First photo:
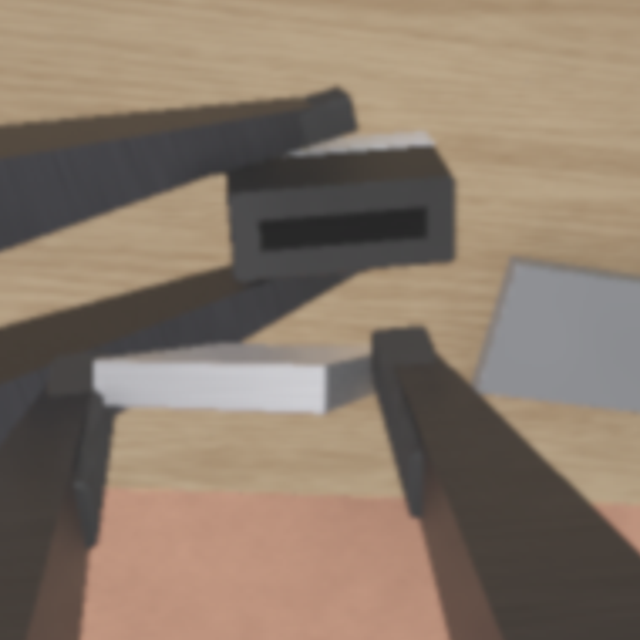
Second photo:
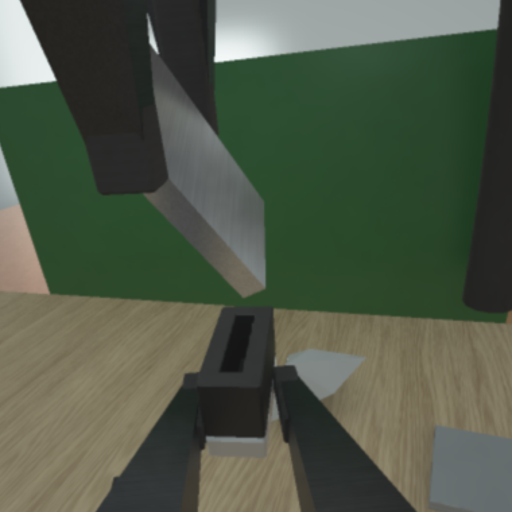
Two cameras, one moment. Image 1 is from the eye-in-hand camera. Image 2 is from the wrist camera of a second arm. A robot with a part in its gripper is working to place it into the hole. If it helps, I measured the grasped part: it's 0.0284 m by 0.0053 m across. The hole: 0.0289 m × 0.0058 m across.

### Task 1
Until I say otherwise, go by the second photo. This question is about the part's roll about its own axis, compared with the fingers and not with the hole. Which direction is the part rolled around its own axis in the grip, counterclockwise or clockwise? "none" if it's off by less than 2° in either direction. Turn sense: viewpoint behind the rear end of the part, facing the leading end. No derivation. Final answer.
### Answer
Clockwise
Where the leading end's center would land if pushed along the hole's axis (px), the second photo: (263,359)
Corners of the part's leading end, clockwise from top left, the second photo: (245,211), (264,202), (266,289), (243,298)
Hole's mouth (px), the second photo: (238,340)
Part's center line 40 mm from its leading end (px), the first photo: (211,384)
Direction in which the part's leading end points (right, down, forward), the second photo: [0.53, 0.51, 0.68]
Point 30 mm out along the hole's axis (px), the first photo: (367,307)
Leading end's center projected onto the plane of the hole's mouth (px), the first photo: (294,275)
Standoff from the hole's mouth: 31.1 mm
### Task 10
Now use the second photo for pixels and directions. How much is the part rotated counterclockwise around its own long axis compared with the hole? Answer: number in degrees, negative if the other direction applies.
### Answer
0
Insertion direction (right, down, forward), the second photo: [0.07, 0.84, 0.54]
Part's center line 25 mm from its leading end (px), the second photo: (182,158)
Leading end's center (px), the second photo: (254,246)
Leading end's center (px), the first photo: (310,362)
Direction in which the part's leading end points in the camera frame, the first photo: [0.32, 0.02, 0.95]
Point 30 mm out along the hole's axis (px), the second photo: (227,237)
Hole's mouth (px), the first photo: (343,230)
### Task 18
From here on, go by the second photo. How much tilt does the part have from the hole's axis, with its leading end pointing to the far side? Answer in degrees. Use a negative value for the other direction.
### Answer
+17
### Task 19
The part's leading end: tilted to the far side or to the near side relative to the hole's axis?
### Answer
Far side
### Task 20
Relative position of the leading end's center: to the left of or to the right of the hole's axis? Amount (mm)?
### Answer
Right, 6.2 mm
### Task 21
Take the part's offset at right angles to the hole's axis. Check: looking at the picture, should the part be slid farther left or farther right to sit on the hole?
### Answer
Farther left
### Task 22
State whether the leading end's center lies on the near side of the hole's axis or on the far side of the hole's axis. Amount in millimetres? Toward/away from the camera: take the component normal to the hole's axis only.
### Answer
Near side, 10.2 mm
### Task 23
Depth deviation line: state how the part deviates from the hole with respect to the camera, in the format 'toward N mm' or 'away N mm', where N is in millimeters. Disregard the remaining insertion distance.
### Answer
toward 10.2 mm
